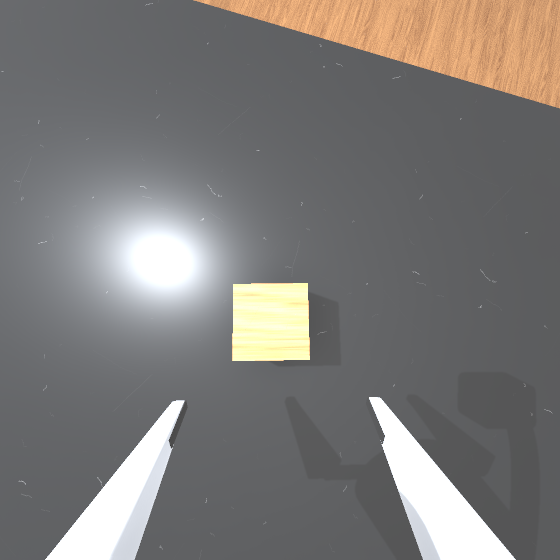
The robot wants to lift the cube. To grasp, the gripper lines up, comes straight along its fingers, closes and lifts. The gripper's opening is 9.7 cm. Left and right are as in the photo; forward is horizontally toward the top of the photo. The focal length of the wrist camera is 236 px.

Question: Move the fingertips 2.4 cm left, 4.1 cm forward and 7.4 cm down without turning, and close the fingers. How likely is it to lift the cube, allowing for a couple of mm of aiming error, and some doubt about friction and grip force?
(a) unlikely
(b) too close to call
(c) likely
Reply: b

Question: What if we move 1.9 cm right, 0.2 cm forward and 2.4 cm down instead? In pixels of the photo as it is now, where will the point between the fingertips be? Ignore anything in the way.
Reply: (306, 383)

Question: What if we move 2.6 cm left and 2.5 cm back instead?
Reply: (227, 452)

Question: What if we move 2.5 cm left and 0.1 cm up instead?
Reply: (230, 402)

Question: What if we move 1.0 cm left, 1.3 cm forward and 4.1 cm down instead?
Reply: (262, 360)

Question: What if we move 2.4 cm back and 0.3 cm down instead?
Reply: (277, 446)

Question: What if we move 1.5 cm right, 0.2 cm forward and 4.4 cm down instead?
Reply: (297, 375)

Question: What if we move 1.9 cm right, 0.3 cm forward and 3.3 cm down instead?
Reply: (304, 377)
